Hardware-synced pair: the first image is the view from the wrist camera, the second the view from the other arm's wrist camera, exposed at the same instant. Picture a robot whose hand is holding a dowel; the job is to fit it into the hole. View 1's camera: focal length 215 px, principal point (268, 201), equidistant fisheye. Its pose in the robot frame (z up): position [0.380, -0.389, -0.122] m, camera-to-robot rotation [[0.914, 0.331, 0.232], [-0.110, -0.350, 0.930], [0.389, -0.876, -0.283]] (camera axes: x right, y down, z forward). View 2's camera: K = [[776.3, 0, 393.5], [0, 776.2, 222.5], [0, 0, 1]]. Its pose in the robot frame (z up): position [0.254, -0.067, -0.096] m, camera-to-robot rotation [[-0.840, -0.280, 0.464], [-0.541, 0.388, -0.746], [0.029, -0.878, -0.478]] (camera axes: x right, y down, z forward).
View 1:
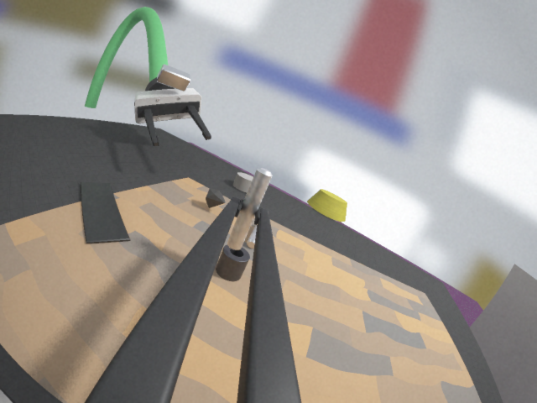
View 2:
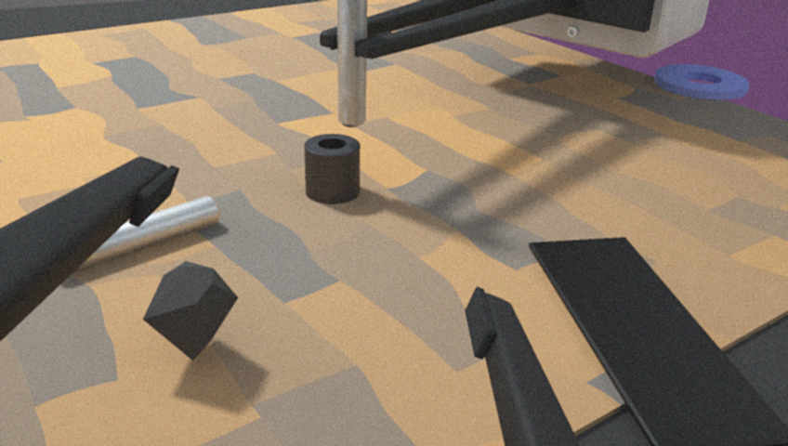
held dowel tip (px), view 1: (233, 247)
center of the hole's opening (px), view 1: (236, 252)
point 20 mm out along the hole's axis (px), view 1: (247, 227)
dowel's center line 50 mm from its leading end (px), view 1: (263, 175)
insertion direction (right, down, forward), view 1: [-0.39, 0.88, 0.28]
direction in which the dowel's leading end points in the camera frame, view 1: [-0.39, 0.88, 0.28]
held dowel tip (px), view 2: (352, 124)
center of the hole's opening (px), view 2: (332, 143)
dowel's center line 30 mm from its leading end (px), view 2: (352, 38)
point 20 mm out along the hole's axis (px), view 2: (331, 88)
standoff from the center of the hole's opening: 6.4 mm
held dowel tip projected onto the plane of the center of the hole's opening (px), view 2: (351, 141)
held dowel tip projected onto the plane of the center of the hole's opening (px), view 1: (230, 255)
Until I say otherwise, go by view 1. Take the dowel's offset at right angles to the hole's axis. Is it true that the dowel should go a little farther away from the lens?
Yes
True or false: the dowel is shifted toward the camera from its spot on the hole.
True
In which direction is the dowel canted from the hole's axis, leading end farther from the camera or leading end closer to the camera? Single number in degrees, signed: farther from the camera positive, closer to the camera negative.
0.0
